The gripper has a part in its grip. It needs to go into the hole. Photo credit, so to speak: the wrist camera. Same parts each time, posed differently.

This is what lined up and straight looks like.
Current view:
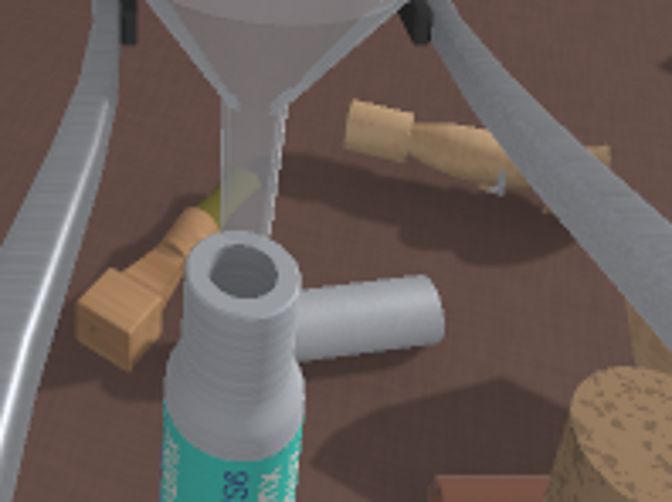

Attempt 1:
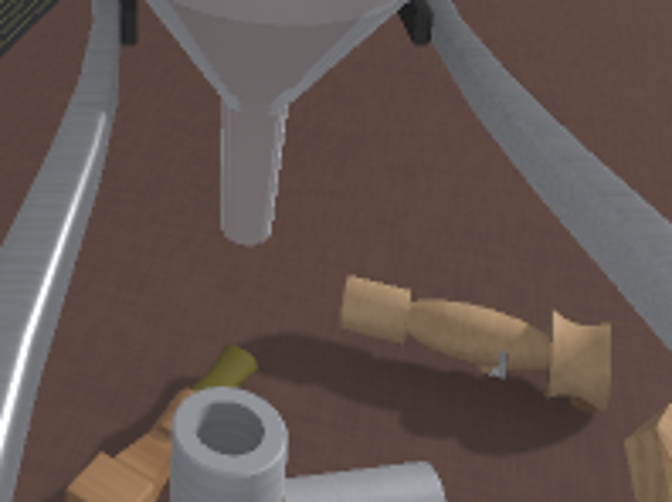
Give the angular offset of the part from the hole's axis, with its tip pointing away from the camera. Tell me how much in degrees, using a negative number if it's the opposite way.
10
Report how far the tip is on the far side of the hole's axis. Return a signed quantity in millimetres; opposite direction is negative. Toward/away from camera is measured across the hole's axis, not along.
3.6
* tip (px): (245, 226)
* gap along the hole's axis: 30.1 mm

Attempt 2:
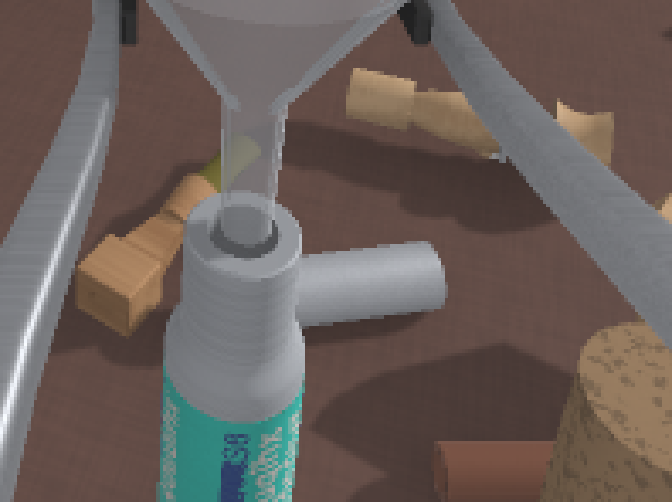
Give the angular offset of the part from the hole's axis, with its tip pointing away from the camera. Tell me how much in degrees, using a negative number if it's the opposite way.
-1
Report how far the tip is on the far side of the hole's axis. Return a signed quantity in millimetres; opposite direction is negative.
-0.1
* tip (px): (245, 226)
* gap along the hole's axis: 1.0 mm

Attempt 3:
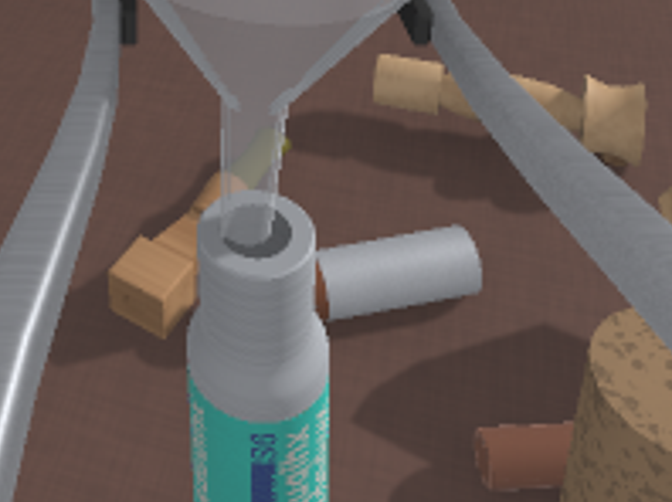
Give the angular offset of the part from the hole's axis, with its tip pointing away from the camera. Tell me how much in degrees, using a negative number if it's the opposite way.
-2
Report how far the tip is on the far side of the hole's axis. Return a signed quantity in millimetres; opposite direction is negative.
0.3
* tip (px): (245, 226)
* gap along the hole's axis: 0.4 mm
